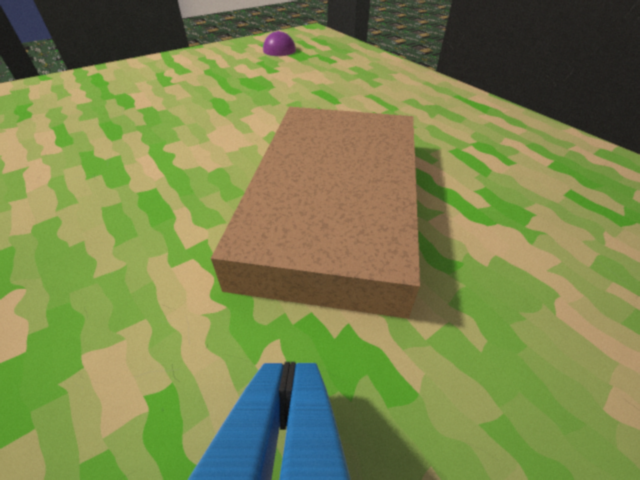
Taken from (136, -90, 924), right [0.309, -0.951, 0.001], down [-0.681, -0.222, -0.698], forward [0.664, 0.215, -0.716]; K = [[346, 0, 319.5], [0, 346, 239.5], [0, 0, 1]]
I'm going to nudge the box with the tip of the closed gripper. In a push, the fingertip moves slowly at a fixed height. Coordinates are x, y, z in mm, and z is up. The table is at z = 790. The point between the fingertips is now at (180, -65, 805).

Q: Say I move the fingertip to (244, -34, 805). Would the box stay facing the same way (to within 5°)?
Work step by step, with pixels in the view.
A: The push goes from (290, 378) to (280, 235).
In the view, it goes mostly up.
The center of mass is at (335, 188).
The push's line passes left of the center of mass.
Pushing up, left of the center of mass, turns it clockwise.
Answer: No

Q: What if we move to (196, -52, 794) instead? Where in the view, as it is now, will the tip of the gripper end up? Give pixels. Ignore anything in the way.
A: (278, 342)
